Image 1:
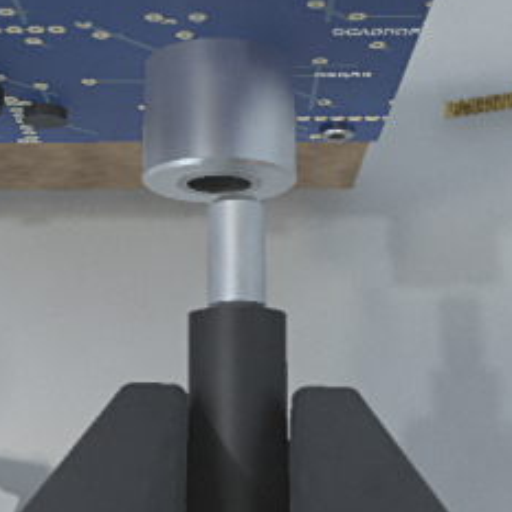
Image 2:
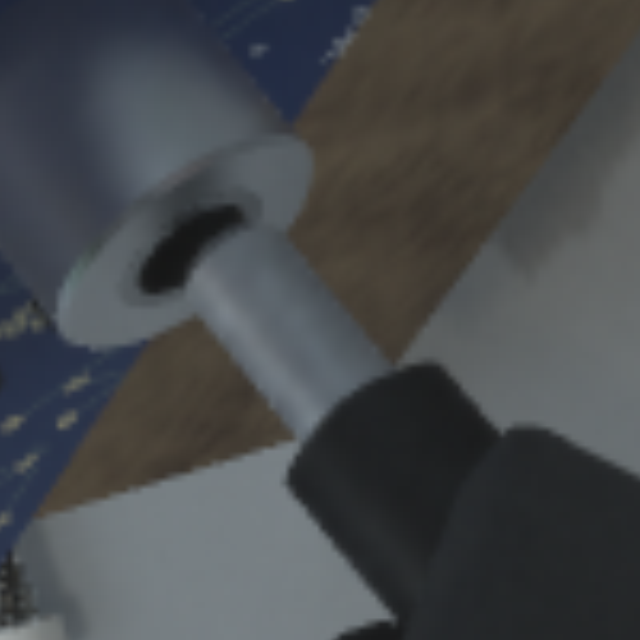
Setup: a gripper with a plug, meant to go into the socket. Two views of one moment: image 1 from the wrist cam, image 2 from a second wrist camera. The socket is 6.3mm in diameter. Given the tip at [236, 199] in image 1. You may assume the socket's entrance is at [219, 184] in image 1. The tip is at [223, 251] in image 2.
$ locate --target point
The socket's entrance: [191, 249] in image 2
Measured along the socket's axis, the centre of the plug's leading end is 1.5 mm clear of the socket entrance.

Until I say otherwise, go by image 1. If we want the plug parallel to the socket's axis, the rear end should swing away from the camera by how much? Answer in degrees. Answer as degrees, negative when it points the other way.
0
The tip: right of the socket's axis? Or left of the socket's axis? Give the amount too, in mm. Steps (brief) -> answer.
Tip at [236, 199], socket at [219, 184]
Gap along the axis ≈ 1.5 mm
Pushed straight in, it lands at [236, 183]
Its miss has a component of 17.3 px right
Scale that way ≈ 10.43 px/mm
Offset = 17.3 / 10.43 = 1.7 mm
=> 1.7 mm right
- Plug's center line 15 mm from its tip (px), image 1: [237, 358]
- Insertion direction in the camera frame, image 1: [0.00, -0.95, 0.32]
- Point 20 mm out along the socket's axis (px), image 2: [454, 573]
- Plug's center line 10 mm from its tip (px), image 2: [352, 411]
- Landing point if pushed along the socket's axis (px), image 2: [204, 226]
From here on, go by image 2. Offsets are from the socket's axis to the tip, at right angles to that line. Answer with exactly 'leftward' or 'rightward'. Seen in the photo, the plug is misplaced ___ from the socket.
rightward
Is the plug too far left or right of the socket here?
right
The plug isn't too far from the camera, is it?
No, it isn't.
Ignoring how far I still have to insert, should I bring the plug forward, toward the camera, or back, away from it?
I should bring it back.
